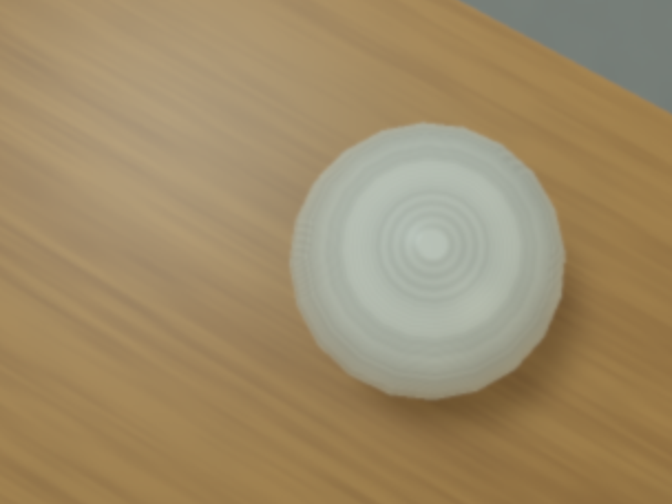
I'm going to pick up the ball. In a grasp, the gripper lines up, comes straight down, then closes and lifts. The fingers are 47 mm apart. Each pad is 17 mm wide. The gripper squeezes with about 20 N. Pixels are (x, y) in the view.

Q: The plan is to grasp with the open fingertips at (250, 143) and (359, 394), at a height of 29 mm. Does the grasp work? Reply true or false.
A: false
